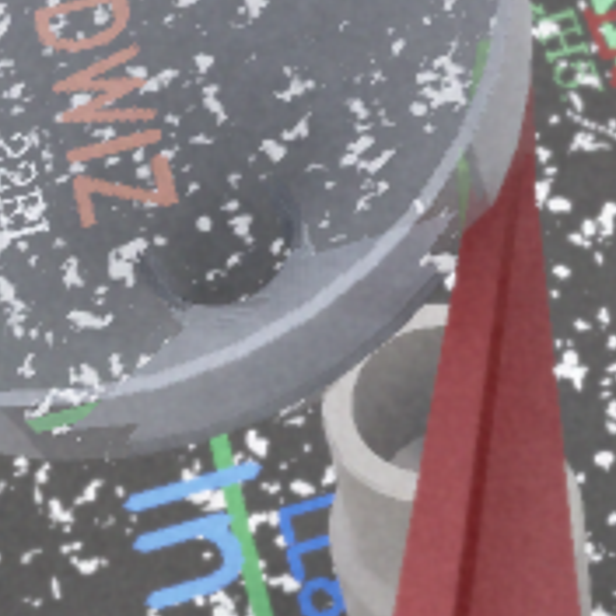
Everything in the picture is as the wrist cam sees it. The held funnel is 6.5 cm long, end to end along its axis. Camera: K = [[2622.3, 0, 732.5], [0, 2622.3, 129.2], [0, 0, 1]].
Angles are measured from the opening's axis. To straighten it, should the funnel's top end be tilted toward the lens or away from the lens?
Away from the lens, 10 degrees.
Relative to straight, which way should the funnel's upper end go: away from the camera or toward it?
Its upper end should go away from the camera.
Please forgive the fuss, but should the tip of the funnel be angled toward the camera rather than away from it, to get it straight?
Yes
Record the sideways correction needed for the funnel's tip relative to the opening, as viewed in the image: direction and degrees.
Left, 5°
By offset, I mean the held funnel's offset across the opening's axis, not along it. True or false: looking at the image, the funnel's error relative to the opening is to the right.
False
